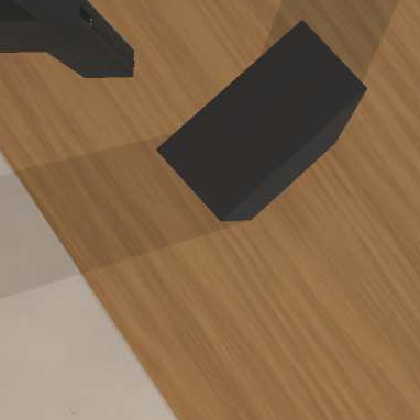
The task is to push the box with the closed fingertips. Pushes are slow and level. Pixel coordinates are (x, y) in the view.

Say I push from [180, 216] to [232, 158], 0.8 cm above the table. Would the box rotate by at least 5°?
Yes
